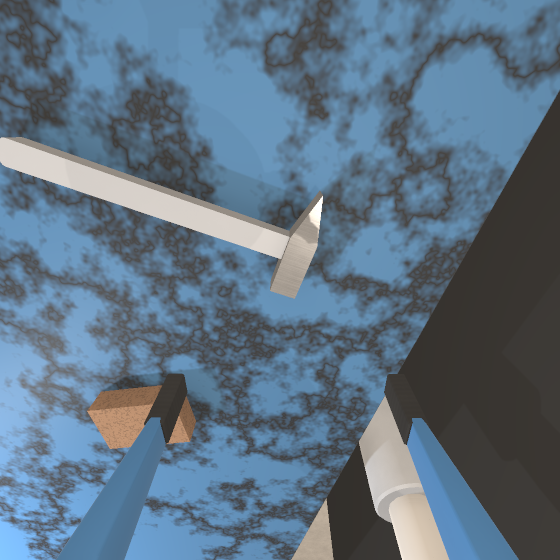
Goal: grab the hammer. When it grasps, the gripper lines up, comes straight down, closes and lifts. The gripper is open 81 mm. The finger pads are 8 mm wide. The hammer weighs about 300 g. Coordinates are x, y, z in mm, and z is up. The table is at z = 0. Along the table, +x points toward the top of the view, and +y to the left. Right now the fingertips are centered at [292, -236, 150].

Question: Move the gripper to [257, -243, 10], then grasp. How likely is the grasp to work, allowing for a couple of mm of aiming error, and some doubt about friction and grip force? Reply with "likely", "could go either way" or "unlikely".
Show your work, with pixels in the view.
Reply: Open fingertips: [246, 294] and [338, 294]
Their height above the table: 10 mm
Way in: clear.
The fingers overlap it by 12 mm from their tips.
They meet a corner or a slope.
That's too steep for friction to hold.
Answer: unlikely
